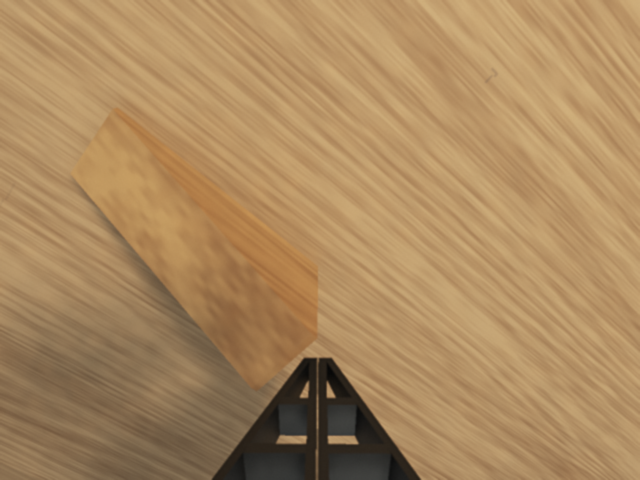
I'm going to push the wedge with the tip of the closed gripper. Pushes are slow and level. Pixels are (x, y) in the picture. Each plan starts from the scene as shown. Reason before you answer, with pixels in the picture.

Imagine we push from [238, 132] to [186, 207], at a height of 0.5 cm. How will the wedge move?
Center of mass: [222, 260]
Looking along the push, its line passes 1.8 cm right of the center of mass.
Pushing on the right turns it counterclockwise.
Answer: It slides, and turns counterclockwise by about 25° (seen from above).

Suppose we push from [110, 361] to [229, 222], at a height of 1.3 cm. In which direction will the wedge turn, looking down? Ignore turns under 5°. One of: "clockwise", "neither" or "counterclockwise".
Center of mass: [222, 260]
Looking along the push, its line passes 0.6 cm left of the center of mass.
Pushing on the left turns it clockwise.
Answer: clockwise

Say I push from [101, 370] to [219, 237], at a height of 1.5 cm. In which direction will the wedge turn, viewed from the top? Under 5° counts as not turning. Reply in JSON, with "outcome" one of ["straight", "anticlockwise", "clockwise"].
Center of mass: [222, 260]
Looking along the push, its line passes 0.6 cm left of the center of mass.
Pushing on the left turns it clockwise.
Answer: {"outcome": "clockwise"}

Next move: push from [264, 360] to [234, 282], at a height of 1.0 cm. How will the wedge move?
Center of mass: [222, 260]
The line of the push goes through the center of mass.
The fingertip meets that side 56° from head-on, so it slides along it, and the force ends up right of the center of mass.
That turns it counterclockwise.
Answer: It slides, and turns counterclockwise by about 10° (seen from above).

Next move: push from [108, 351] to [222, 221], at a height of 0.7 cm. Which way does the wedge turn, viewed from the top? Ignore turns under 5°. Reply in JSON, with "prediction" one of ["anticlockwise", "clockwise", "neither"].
Center of mass: [222, 260]
Looking along the push, its line passes 0.7 cm left of the center of mass.
Pushing on the left turns it clockwise.
Answer: {"prediction": "clockwise"}

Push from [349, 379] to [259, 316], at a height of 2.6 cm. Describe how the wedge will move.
Center of mass: [222, 260]
The line of the push goes through the center of mass.
That leaves almost no lever to turn it.
Answer: It slides along with almost no turn.
